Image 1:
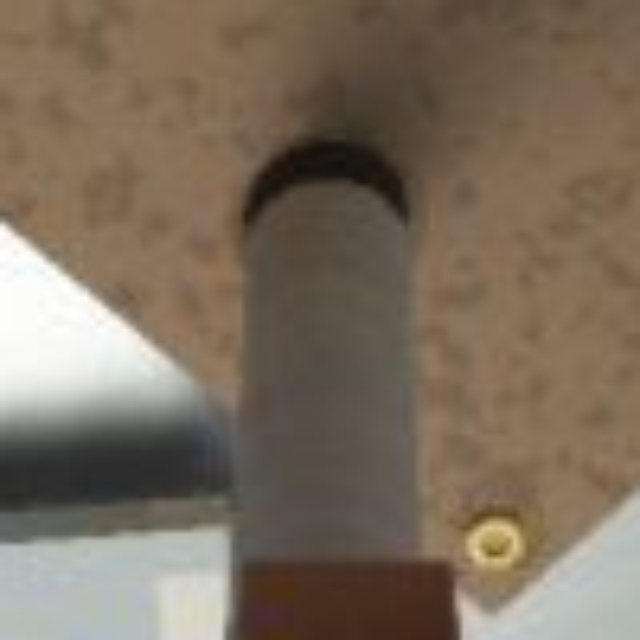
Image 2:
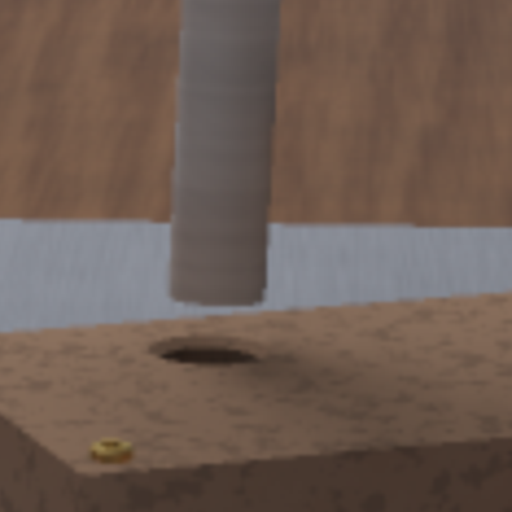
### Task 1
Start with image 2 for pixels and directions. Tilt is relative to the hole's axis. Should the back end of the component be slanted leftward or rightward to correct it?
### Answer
It should be slanted leftward.
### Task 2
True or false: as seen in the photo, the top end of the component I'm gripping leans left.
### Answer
False
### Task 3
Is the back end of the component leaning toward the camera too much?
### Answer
No
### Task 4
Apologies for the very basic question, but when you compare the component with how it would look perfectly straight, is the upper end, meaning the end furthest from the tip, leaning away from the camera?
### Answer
Yes
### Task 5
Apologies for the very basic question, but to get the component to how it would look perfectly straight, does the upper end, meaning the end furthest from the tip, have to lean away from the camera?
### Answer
No
